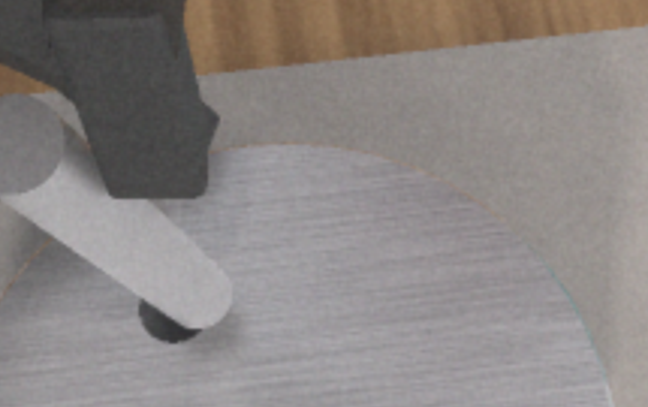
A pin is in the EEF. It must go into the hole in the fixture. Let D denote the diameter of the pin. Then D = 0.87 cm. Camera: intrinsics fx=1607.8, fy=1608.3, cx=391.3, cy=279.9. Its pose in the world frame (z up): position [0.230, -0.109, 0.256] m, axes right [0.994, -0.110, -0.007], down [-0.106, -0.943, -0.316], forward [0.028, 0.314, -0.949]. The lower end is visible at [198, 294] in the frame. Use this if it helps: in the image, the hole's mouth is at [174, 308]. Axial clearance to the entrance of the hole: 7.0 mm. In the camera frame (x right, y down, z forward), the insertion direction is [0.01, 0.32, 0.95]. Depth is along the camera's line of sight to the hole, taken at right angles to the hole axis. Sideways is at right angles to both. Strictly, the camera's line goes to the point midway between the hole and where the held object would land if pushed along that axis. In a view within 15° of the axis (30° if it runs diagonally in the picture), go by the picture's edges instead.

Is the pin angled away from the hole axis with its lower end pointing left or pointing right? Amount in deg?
right, 7.9°
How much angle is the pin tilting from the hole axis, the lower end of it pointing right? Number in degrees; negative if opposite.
7.9
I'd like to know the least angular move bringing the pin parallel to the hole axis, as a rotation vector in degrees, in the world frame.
[-7, 6, 0]
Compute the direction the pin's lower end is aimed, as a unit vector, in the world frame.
[0.10, 0.12, -0.99]
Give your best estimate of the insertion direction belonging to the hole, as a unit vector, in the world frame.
[0.00, 0.00, -1.00]
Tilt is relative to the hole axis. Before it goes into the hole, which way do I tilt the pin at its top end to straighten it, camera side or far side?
Far side
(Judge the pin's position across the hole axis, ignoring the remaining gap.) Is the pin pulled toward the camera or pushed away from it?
pulled
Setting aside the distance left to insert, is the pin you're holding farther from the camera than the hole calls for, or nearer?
Nearer
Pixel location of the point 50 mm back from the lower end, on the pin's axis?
[86, 204]
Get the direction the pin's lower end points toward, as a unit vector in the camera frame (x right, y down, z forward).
[0.10, 0.18, 0.98]
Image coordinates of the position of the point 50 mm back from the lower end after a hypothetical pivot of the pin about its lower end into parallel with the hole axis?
[136, 136]
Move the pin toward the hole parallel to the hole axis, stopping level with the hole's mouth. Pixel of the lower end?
[205, 311]
